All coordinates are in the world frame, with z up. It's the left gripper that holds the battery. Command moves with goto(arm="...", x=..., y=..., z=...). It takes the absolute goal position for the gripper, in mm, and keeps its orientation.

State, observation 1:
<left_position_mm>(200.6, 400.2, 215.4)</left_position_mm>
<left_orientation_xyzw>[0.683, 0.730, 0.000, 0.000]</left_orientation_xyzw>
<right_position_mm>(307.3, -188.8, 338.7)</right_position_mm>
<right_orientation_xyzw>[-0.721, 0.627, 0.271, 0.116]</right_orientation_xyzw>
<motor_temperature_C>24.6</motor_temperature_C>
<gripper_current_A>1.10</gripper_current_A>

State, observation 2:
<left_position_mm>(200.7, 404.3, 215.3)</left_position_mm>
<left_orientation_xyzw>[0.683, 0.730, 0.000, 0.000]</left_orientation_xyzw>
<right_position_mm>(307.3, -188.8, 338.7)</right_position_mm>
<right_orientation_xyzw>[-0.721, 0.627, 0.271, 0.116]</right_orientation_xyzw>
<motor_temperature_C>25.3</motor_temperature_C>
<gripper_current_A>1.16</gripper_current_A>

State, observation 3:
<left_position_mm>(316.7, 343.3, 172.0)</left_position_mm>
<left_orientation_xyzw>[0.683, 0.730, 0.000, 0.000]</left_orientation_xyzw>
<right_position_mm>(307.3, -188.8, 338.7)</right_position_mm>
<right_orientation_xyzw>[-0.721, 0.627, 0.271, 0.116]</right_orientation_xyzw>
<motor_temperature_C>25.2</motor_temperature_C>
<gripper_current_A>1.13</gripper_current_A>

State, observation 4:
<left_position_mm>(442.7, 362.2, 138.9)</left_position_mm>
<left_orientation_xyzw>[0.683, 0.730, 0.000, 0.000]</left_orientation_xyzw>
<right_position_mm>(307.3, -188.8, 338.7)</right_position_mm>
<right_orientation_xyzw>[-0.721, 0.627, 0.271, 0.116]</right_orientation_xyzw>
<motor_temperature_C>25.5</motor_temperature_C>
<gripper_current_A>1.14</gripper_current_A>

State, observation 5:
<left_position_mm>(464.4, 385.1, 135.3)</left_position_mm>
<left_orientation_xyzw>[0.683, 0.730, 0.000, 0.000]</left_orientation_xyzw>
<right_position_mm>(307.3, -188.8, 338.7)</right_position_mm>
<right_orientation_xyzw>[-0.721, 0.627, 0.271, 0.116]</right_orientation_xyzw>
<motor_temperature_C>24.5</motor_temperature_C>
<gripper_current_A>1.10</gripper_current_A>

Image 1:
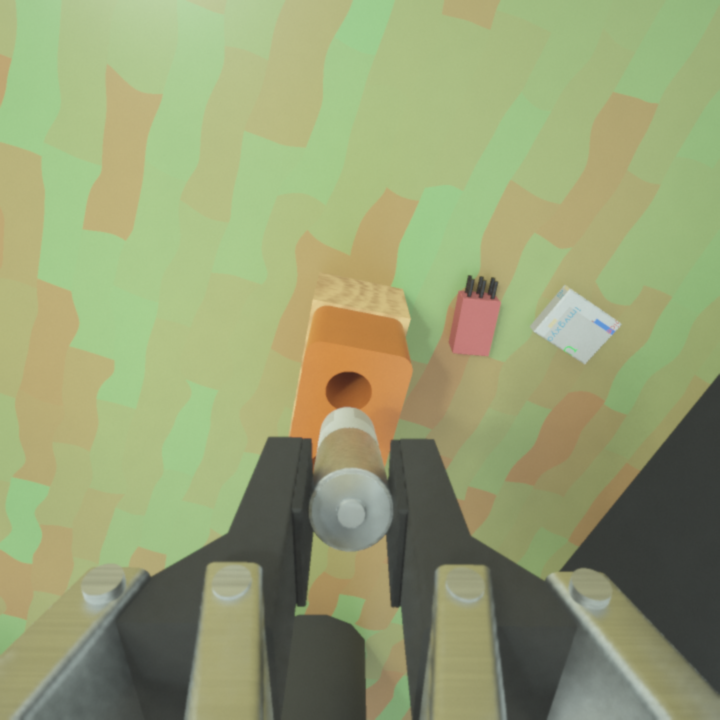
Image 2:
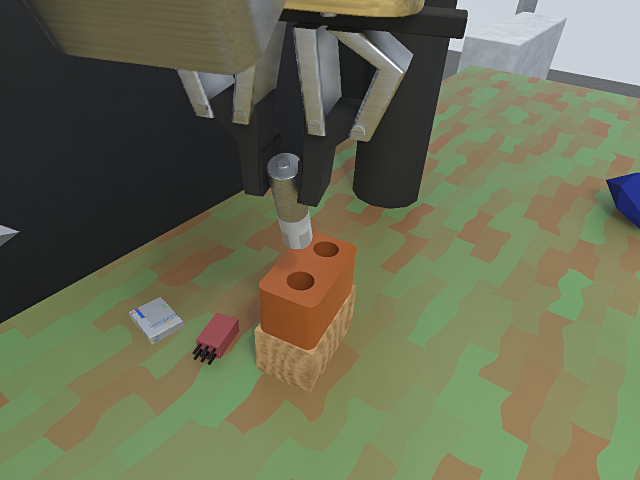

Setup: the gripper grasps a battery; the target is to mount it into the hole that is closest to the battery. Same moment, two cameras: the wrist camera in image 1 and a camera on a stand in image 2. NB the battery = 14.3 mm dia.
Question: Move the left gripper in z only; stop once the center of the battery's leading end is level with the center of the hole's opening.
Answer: goto(arm="left", x=464.4, y=385.1, z=102.4)
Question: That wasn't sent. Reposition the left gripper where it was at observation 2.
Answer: goto(arm="left", x=200.7, y=404.3, z=215.3)
